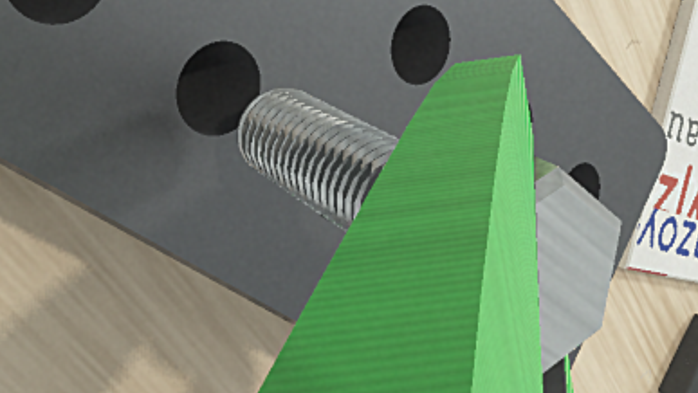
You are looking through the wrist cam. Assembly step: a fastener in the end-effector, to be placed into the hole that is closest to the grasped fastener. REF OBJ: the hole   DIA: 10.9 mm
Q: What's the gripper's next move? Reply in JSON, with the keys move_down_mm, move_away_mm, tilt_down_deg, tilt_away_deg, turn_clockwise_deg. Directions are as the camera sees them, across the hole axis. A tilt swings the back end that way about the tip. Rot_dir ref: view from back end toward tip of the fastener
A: {"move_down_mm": -2.5, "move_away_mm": -3.3, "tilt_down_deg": -6, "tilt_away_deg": 9, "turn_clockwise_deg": 0}
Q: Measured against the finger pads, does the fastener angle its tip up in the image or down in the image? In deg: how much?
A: down, 1 degree
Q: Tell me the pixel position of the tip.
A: (277, 129)
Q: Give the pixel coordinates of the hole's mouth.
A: (219, 88)
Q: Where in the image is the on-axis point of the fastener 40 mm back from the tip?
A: (490, 254)
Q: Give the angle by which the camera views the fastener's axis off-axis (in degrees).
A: 29 degrees
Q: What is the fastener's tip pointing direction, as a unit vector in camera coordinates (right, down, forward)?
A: [-0.61, -0.18, 0.78]
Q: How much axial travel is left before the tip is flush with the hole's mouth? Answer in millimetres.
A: 8.1 mm
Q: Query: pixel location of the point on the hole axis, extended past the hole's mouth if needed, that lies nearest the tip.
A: (261, 100)
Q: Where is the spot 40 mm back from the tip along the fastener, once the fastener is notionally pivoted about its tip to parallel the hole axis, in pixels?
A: (557, 218)
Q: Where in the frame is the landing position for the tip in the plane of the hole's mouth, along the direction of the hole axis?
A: (235, 116)
